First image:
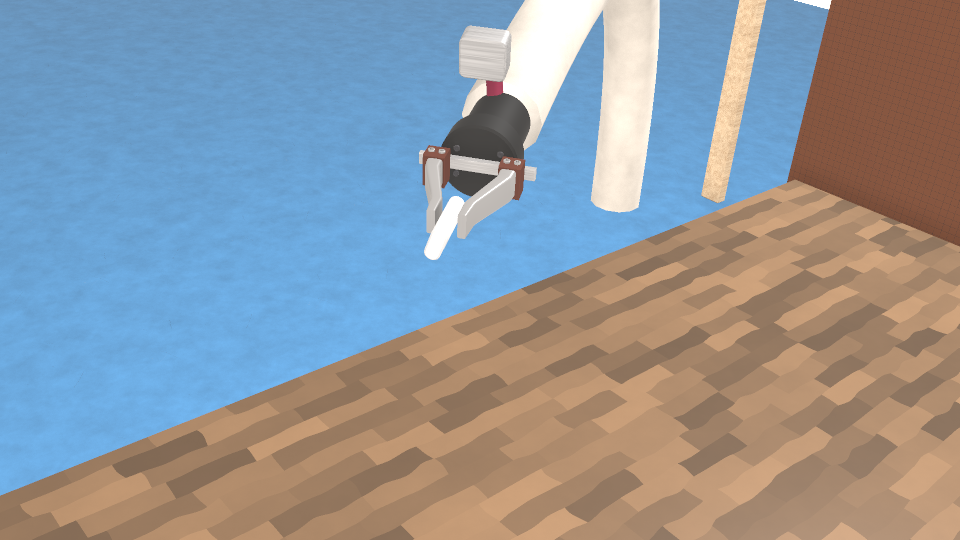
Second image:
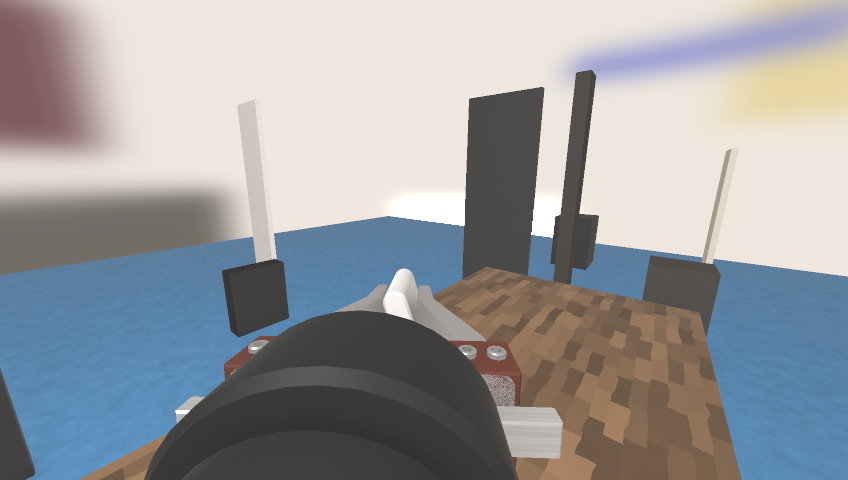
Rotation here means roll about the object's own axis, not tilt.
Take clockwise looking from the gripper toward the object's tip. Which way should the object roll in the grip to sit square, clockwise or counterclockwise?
clockwise

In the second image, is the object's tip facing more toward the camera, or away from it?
away
